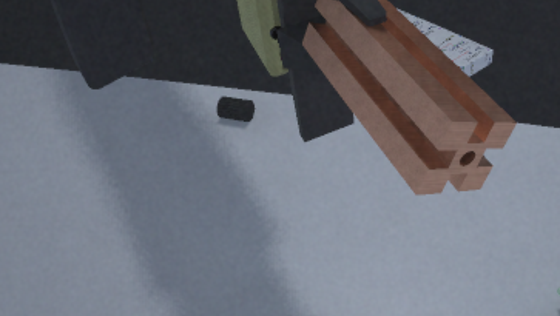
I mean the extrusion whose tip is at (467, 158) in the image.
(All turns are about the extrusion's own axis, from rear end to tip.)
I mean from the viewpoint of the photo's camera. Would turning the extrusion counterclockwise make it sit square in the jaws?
Yes

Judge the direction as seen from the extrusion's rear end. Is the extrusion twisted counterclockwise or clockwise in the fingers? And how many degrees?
Counterclockwise, 26 degrees

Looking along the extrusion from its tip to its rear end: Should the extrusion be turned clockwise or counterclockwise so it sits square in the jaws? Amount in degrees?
Counterclockwise, 26 degrees
